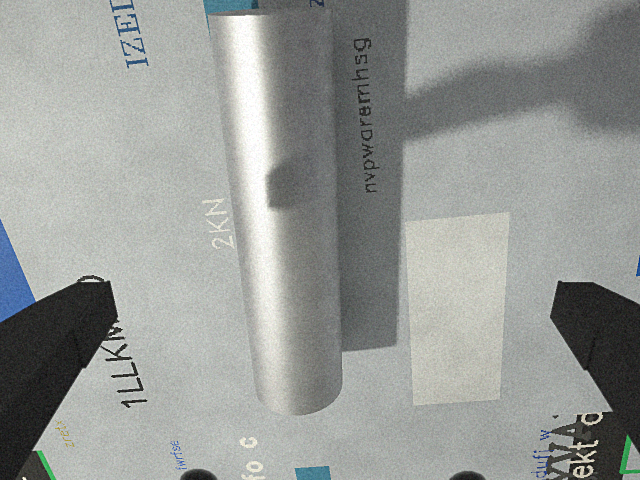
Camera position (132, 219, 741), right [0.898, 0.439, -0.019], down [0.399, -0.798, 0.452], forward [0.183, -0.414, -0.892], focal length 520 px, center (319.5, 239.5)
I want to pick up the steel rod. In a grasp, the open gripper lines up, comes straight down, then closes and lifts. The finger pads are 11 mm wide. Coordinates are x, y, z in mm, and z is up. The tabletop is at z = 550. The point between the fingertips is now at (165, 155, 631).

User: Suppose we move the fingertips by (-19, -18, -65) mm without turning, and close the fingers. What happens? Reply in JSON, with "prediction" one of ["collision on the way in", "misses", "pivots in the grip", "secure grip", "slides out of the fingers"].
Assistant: {"prediction": "secure grip"}

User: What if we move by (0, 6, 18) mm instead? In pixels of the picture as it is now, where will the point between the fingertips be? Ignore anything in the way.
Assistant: (345, 322)

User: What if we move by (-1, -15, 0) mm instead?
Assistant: (305, 339)

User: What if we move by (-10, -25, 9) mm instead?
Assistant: (252, 376)

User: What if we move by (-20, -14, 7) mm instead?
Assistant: (234, 328)
